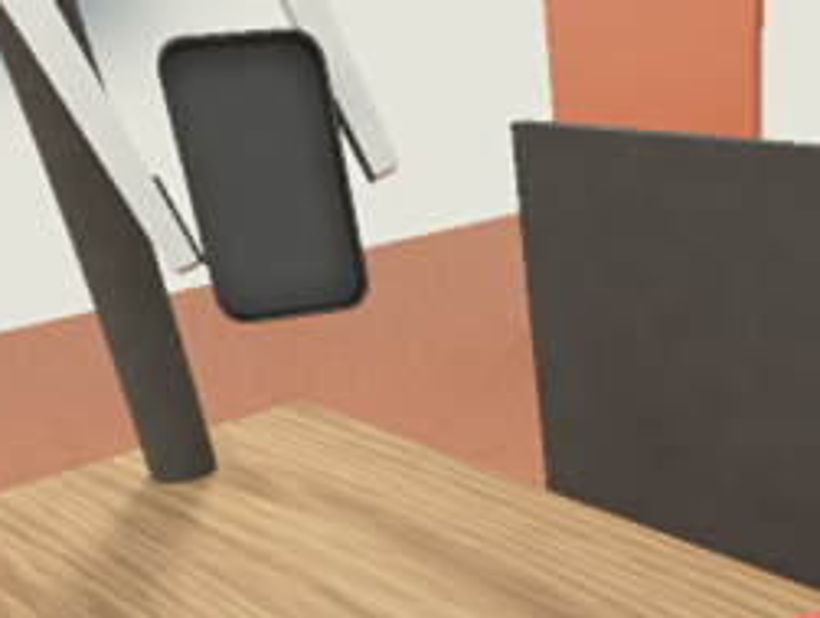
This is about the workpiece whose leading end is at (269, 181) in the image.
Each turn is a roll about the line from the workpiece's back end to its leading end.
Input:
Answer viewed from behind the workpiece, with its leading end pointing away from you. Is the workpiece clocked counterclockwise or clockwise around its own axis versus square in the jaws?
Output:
counterclockwise
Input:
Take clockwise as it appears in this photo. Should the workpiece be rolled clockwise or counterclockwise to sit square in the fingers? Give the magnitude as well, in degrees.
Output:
counterclockwise, 16.7°
